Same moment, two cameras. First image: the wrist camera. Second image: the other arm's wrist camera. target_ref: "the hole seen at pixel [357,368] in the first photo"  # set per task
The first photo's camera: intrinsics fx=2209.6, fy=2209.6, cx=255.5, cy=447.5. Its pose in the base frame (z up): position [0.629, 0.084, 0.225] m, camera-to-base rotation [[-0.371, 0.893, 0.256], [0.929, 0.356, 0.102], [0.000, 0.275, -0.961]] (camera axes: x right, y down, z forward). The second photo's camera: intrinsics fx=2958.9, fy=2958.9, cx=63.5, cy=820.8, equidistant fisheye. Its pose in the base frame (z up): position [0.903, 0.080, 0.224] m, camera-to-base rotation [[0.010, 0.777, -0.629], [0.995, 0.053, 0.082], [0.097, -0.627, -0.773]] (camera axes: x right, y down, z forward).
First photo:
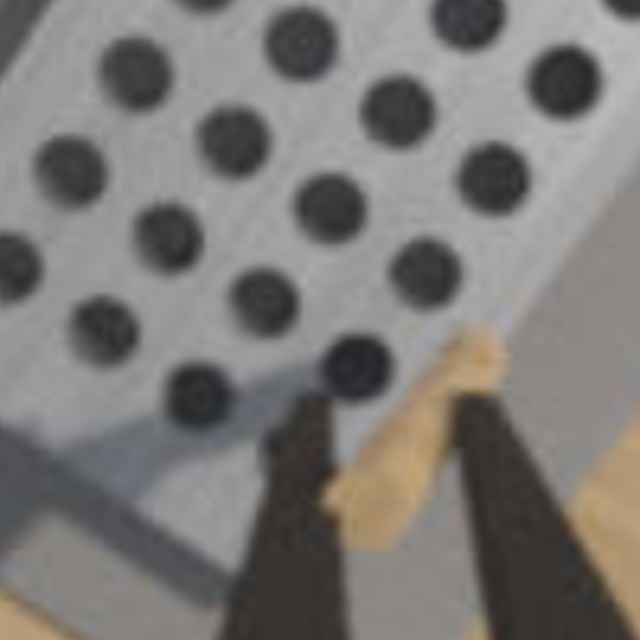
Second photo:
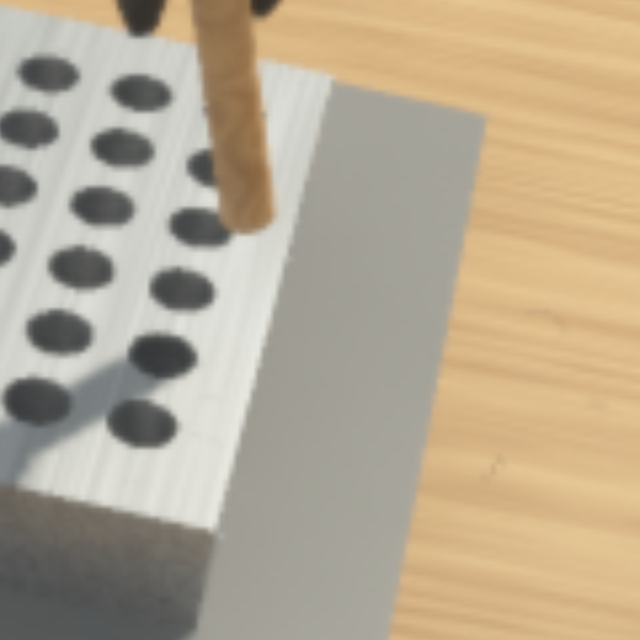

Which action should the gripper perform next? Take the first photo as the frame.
Tilt the gripped piece's rear end 14° right, pivoting on its leading end. Shift the gripped piece 9.8 mm left and 4.3 mm toward the bottom of the picture. Then push it straight in.

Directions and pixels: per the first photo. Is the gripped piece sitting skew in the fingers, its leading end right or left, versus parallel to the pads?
right
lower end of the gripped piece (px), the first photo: (474, 358)
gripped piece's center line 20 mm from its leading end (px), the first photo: (436, 411)
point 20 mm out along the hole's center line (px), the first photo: (367, 423)
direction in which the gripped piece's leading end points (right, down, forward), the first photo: [0.25, -0.25, 0.94]
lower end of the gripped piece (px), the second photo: (248, 214)
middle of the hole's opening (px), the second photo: (162, 355)
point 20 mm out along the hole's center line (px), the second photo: (186, 207)
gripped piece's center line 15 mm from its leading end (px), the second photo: (234, 107)
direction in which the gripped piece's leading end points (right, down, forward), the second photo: [0.14, 0.56, 0.82]
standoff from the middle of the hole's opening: 13.6 mm
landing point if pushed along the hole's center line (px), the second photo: (230, 312)
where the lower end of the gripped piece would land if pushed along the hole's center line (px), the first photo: (460, 324)

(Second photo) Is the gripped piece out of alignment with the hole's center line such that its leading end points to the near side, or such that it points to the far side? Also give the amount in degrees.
7° to the far side

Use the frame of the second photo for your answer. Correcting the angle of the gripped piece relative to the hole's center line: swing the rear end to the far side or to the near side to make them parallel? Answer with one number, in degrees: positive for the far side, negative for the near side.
+7
